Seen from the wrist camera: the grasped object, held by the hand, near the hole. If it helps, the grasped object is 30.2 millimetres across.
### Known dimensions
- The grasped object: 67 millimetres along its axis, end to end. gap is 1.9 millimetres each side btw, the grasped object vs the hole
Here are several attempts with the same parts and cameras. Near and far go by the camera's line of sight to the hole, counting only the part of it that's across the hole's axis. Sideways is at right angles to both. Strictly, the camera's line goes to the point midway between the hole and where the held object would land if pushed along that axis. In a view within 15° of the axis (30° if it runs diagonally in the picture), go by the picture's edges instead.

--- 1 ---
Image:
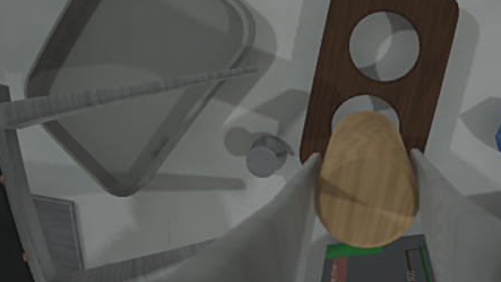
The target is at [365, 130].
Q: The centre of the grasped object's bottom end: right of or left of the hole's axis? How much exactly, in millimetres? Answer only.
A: 0 mm

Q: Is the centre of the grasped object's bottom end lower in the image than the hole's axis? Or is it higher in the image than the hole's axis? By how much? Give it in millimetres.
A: 0 mm

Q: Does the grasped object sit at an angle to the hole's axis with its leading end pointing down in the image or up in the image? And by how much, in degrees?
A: 0 degrees

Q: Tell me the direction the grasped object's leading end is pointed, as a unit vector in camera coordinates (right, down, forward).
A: [0.03, -0.29, 0.96]

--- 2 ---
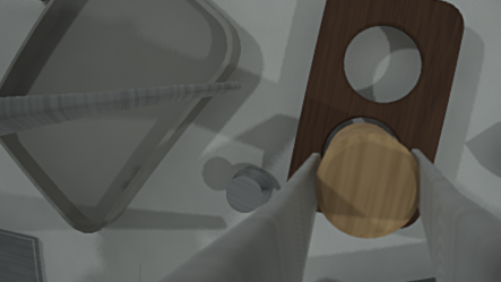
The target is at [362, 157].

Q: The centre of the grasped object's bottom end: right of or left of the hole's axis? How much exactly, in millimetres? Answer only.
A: 0 mm

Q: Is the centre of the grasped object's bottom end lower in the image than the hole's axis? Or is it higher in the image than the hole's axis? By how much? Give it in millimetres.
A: 0 mm

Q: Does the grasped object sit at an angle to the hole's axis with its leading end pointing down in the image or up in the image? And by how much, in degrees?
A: 0 degrees

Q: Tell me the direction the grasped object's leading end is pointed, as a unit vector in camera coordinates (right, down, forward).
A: [0.00, -0.14, 0.99]

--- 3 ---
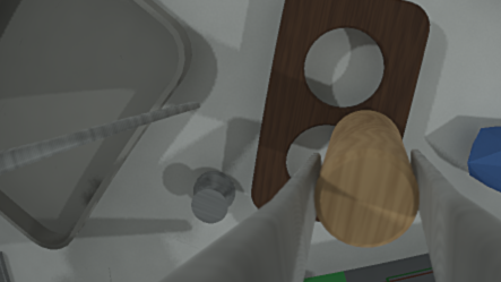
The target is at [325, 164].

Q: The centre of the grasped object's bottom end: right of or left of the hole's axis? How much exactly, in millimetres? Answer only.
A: Right, 19 mm

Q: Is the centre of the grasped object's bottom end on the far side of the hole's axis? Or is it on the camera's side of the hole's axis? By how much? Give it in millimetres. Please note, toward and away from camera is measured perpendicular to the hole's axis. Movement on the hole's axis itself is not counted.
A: Camera's side, 2 mm

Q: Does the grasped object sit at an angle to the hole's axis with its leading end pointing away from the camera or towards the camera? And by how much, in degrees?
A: Away, 7 degrees

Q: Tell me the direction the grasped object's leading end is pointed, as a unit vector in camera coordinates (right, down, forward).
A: [0.03, -0.29, 0.96]

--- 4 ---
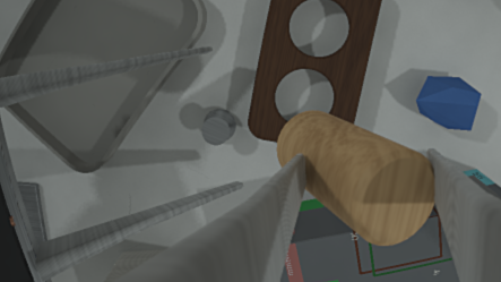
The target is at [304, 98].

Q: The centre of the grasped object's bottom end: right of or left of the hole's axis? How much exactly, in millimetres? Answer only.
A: Left, 1 mm

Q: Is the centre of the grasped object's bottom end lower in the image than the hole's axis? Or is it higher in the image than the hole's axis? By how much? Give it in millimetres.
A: Lower, 9 mm

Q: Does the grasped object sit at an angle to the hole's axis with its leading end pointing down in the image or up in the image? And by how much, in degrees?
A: Up, 1 degree

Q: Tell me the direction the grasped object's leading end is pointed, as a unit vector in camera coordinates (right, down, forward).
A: [-0.47, -0.28, 0.84]
